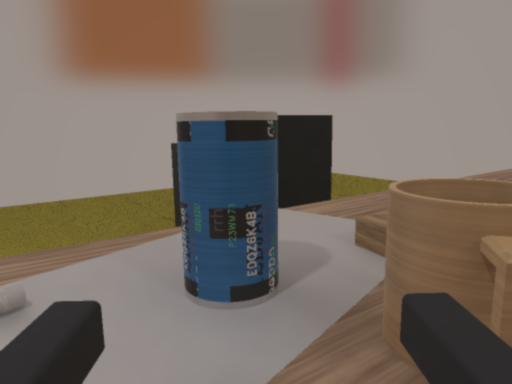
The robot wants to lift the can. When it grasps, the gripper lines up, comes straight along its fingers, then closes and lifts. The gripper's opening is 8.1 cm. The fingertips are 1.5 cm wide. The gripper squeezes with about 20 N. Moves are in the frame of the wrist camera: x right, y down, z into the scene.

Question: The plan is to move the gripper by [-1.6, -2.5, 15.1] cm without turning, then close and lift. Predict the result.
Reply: It's held firmly, and lifts cleanly.

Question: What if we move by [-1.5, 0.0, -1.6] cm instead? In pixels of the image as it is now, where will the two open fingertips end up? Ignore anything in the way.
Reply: [10, 350] and [361, 341]

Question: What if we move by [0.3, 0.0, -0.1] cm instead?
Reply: [112, 326] and [411, 319]

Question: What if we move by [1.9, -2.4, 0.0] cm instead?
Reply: [171, 237] and [468, 231]

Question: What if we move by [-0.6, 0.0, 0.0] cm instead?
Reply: [82, 325] and [378, 318]

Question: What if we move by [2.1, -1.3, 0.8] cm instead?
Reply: [185, 272] and [458, 266]

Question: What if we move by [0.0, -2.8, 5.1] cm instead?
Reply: [154, 212] and [352, 208]
